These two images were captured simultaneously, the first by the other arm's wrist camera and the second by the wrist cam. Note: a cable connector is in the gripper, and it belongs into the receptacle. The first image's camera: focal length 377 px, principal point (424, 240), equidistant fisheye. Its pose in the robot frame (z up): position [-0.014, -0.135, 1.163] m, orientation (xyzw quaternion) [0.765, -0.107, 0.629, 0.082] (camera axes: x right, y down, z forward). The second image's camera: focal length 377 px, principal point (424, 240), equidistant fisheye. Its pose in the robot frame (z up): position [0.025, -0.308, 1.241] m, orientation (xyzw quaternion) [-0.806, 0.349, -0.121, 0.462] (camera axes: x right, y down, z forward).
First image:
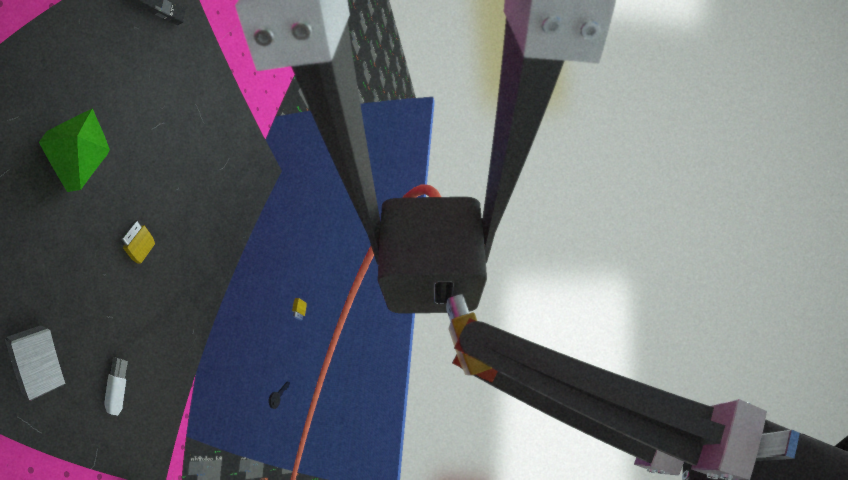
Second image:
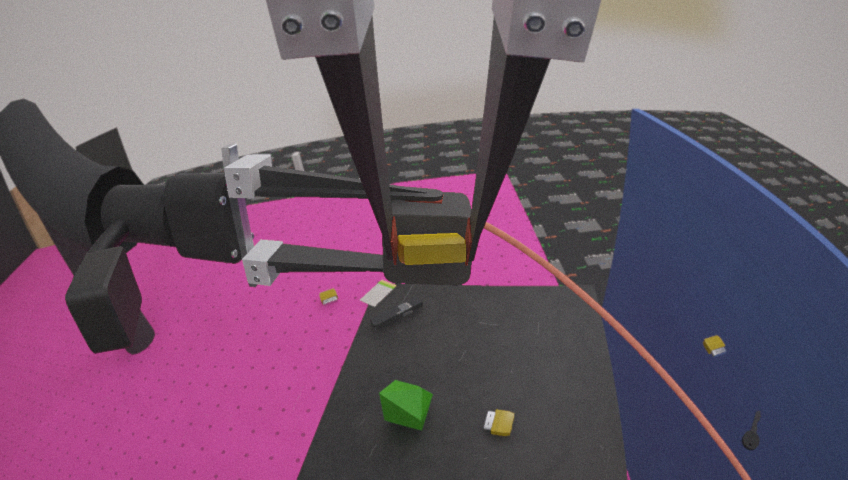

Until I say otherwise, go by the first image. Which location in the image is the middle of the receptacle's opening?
(443, 293)
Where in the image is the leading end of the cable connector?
(453, 301)
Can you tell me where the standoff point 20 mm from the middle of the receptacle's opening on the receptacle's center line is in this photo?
(444, 345)
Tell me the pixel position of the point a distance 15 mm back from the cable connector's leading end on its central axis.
(466, 338)
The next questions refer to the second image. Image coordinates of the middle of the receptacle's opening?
(420, 244)
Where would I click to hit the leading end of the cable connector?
(425, 239)
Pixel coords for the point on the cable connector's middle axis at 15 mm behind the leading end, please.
(430, 246)
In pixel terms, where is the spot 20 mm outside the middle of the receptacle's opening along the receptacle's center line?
(418, 267)
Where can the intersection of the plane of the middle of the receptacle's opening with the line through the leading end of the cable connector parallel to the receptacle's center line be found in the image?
(425, 237)
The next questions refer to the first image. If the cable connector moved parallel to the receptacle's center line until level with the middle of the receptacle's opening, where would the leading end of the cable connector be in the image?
(453, 295)
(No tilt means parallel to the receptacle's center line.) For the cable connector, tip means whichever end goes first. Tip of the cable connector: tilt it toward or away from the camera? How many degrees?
Away, 9.7°
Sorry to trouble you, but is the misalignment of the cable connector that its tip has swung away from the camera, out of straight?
No
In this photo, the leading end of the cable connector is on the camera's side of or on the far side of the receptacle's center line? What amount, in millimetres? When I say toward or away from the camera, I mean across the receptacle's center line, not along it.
2.6 mm to the far side
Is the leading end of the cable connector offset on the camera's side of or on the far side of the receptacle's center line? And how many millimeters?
2.6 mm to the far side
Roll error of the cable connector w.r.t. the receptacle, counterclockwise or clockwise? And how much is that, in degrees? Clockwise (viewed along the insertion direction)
1.2 degrees counterclockwise
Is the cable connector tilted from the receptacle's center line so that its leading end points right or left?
Left
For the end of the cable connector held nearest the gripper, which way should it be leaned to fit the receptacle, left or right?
left
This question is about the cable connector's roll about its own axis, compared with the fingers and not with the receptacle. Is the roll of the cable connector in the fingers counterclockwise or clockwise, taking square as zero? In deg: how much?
1.3 degrees counterclockwise
